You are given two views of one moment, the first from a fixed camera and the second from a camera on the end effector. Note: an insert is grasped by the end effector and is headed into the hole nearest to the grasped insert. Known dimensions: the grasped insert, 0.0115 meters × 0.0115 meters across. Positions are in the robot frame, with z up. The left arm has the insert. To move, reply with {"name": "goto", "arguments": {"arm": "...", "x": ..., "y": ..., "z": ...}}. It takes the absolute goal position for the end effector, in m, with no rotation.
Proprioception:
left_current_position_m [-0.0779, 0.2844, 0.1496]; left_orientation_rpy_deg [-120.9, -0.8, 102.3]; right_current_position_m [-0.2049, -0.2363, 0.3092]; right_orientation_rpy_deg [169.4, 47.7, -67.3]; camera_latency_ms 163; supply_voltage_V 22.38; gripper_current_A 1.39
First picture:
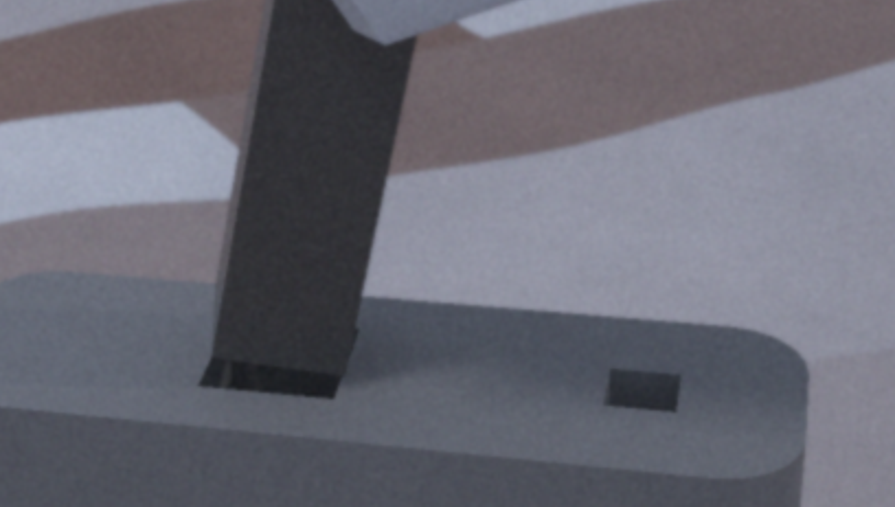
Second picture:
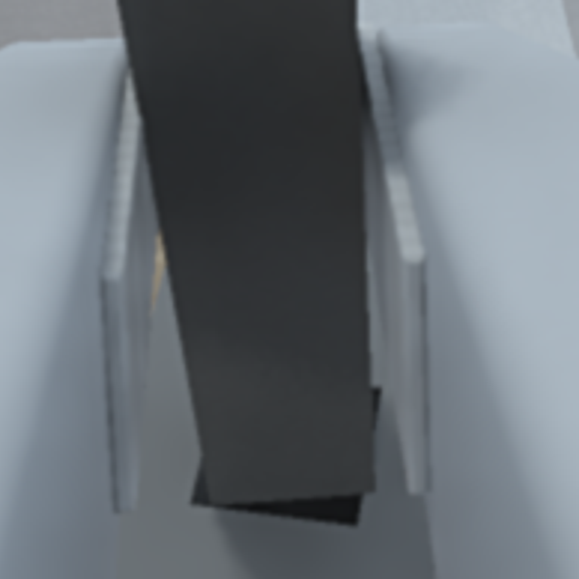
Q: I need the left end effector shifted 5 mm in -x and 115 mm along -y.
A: {"name": "goto", "arguments": {"arm": "left", "x": -0.0829, "y": 0.1694, "z": 0.1496}}
